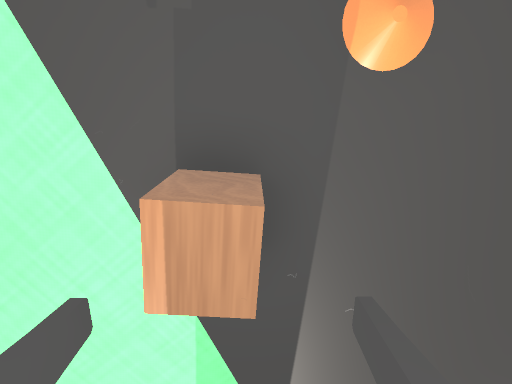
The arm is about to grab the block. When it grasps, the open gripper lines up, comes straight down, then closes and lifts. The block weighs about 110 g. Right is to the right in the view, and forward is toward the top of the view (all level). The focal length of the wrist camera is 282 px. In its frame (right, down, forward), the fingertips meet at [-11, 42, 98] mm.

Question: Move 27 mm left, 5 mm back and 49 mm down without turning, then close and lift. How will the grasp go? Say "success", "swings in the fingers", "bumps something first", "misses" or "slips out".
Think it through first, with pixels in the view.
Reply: Open fingertips: [92, 257] and [268, 256]
Their height above the table: 43 mm
Way in: clear.
The fingers overlap it by 21 mm from their tips.
Width at the pads: 52 mm
Once gripped, the pads press on it head-on.
Weight: about 110 g
Center of mass: [211, 233], 8 mm horizontally from the middle of where it's gripped
The pads can hold that.
Answer: success
